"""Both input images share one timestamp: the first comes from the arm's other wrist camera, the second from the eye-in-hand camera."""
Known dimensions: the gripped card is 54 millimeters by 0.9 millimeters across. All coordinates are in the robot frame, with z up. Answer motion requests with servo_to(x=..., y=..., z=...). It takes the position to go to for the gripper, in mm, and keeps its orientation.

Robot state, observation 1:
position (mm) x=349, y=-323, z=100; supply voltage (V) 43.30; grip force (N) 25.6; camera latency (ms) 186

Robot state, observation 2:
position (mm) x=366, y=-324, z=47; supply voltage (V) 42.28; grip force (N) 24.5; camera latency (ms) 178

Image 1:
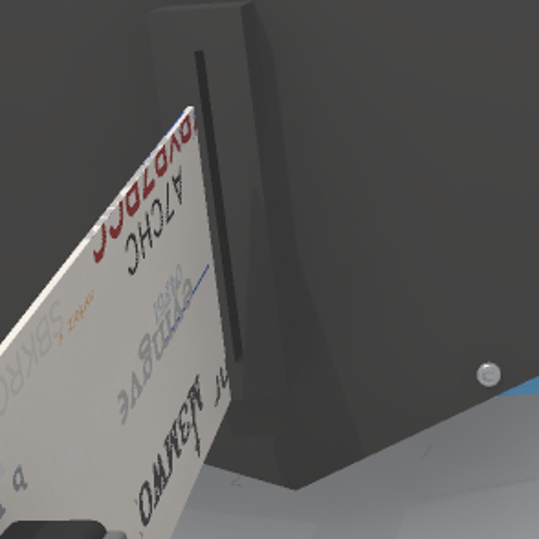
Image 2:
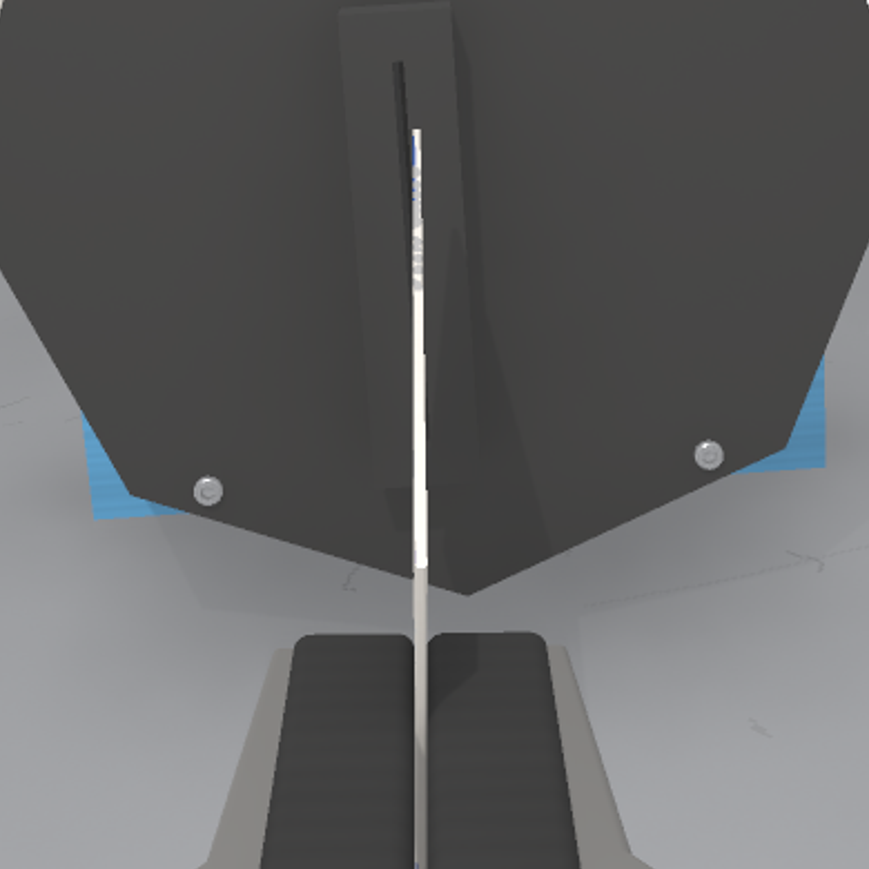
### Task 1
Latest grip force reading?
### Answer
24.5 N
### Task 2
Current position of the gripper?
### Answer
x=366, y=-324, z=47
